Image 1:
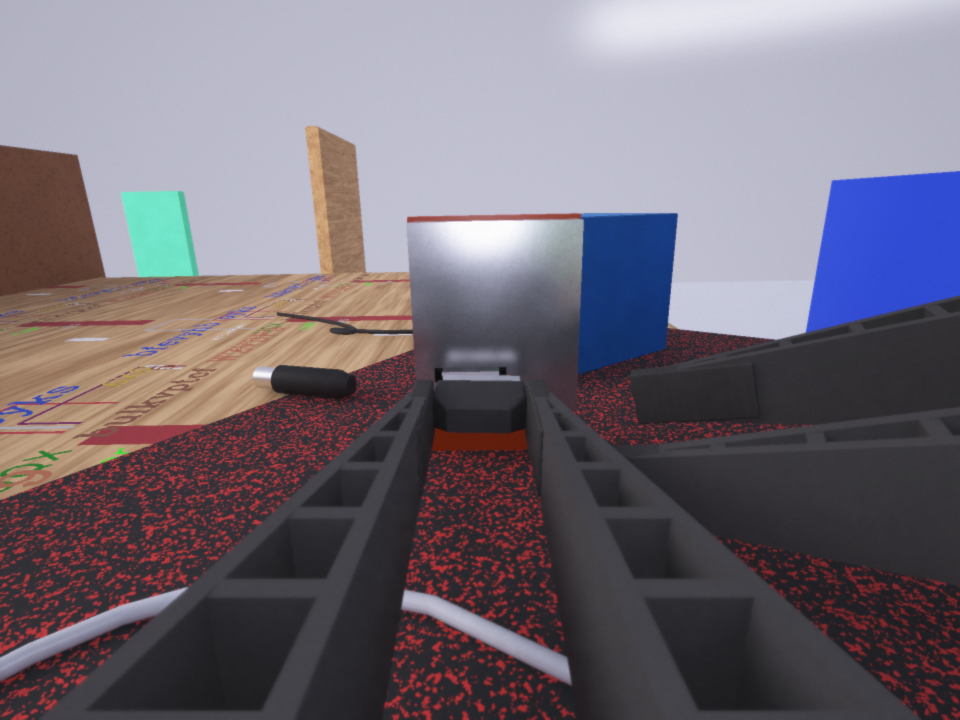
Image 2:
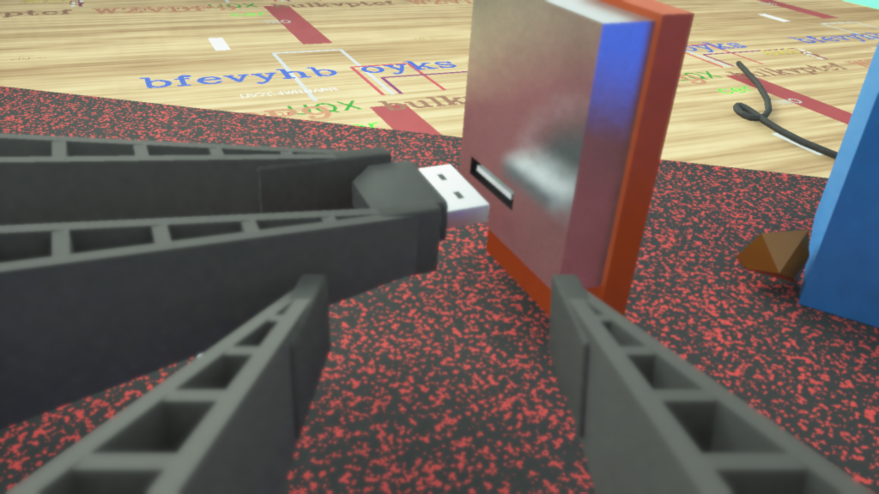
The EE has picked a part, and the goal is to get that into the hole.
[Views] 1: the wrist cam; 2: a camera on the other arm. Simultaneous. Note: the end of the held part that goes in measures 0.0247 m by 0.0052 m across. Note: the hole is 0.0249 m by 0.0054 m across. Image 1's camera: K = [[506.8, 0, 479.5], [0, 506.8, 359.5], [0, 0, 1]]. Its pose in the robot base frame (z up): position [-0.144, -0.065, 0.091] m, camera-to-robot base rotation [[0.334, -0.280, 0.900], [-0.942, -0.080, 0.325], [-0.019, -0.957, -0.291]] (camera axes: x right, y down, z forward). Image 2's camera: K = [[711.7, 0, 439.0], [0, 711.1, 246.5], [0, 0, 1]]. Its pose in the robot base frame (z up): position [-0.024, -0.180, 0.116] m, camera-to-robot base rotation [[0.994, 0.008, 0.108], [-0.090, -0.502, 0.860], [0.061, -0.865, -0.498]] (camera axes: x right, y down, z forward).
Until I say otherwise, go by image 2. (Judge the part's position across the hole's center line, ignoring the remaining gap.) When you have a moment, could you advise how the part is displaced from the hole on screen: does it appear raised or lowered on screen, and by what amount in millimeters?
Lowered, 1.7 mm
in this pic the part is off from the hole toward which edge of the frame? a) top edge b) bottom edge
b
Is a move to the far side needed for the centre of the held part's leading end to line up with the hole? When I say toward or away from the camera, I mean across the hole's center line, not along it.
yes
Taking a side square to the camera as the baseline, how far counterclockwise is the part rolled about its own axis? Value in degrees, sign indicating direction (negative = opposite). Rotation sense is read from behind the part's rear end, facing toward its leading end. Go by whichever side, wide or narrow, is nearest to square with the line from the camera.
-30
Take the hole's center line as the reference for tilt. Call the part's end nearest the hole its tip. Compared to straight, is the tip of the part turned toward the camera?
Yes
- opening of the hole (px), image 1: (470, 374)
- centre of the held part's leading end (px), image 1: (481, 382)
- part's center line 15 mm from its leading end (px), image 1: (480, 400)
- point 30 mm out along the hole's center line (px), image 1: (468, 407)
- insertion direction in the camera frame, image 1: [0.01, -0.29, 0.96]
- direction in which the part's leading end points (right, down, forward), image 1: [0.03, -0.32, 0.95]
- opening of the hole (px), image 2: (490, 182)
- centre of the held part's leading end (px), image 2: (468, 191)
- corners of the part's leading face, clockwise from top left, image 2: (450, 163), (490, 204), (488, 222), (449, 180)
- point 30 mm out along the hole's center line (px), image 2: (388, 196)
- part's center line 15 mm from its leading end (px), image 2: (415, 200)
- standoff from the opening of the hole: 8.8 mm
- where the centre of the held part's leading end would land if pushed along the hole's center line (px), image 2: (497, 187)
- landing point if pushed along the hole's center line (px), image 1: (481, 374)
